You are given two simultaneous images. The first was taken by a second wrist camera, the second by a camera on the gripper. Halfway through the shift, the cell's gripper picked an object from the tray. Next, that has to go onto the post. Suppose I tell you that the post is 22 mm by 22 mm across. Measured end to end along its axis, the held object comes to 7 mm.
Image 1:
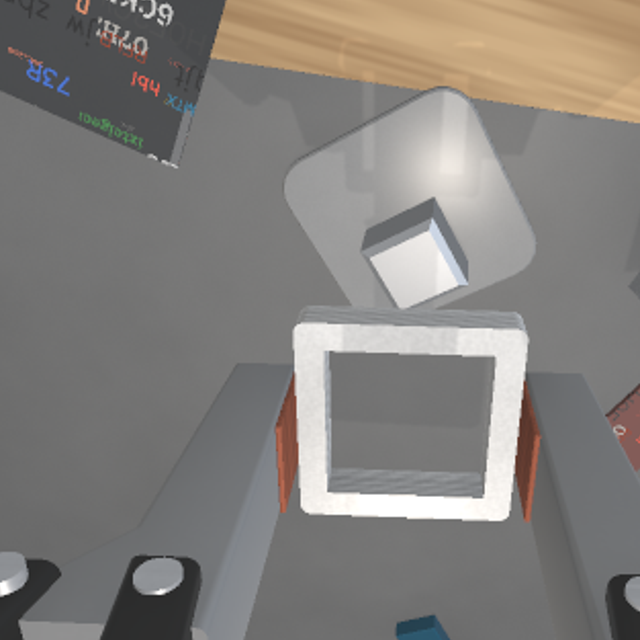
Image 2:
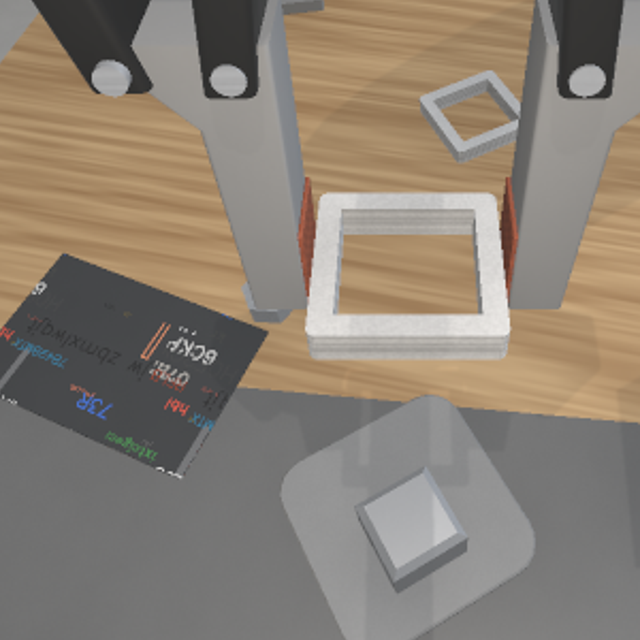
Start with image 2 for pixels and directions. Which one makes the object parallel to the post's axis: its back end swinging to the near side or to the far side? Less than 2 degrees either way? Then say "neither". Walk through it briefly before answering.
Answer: Leading end at (407, 283)
10 mm back along its center line: (407, 247)
If it were straight, that would be at (405, 253)
The difference has a component of 6.1 px to the far side
At about 4.7 px/mm, that's 6.1 / 4.7 = 1.3 mm
Its back end leans asin(1.3 / 10) = 7° that way, so its leading end points to the near side
=> Near side

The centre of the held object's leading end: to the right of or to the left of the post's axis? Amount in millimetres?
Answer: Right, 4.8 mm

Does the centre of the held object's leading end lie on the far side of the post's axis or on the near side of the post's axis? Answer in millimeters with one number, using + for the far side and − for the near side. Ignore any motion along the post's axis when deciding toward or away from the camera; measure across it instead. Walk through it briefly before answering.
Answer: Image 2: leading end at (407, 283), post at (410, 519)
Image 1: leading end at (408, 405), post at (414, 271)
Let g be the gap along the axis, d the offset away from image 2's camera, and s the offset to the right in image 2
s ≈ 4.8 mm
In image 2 it looks 40.7 mm out along the axis: 0.27 g + 0.96 d - 0.04 s = 40.7
In image 1 it looks 21.4 mm out along the axis: 0.45 g - 0.88 d - 0.15 s = 21.4
Solving: g = 85.5 mm, d = 18.6 mm
=> 18.6

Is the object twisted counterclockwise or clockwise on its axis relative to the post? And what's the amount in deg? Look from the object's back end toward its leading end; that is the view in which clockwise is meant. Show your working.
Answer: Across its leading end, its midline runs from (316, 283) to (499, 283)
Matched to the post, that would run from (324, 319) to (484, 250)
So it's rolled about 29° clockwise
=> Clockwise, 29 degrees

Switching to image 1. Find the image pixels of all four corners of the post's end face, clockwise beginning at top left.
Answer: (369, 258), (428, 230), (458, 285), (400, 310)

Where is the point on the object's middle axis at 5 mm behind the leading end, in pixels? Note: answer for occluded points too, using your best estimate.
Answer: (407, 421)

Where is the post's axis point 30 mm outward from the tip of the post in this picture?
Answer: (407, 329)

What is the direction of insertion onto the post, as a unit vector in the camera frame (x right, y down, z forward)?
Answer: [0.08, -0.56, 0.83]

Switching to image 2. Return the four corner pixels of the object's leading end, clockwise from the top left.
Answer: (323, 218), (492, 218), (507, 360), (308, 360)

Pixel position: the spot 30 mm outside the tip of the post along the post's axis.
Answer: (404, 482)

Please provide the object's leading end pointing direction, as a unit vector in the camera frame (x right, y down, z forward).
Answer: [0.00, 0.68, 0.73]

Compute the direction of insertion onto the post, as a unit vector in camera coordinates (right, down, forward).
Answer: [0.04, 0.57, 0.82]

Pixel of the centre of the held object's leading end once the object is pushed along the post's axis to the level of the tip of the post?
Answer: (420, 447)

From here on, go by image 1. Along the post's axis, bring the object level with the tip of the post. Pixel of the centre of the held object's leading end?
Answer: (428, 204)
